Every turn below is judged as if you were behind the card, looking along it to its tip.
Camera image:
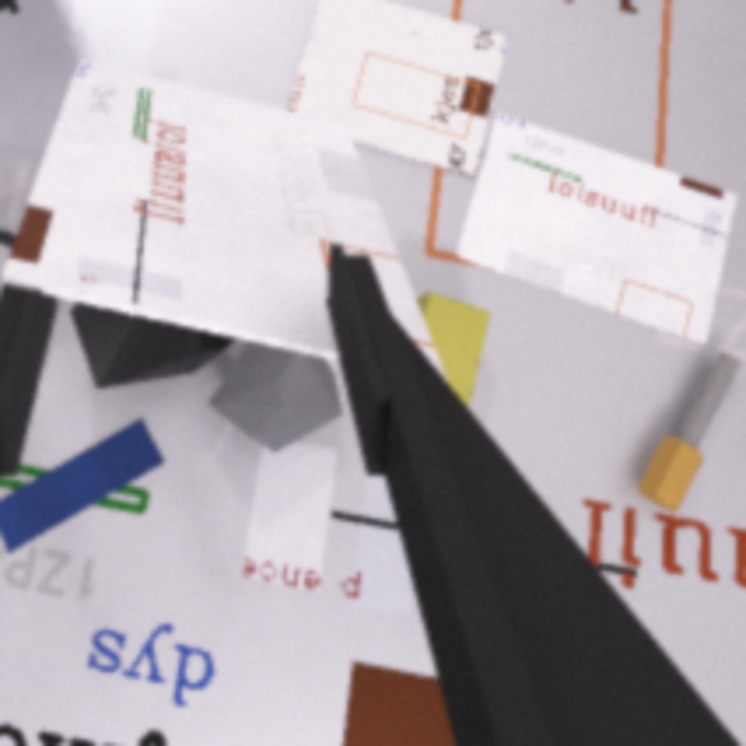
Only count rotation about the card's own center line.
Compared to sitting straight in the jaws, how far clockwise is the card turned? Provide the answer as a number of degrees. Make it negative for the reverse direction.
+15
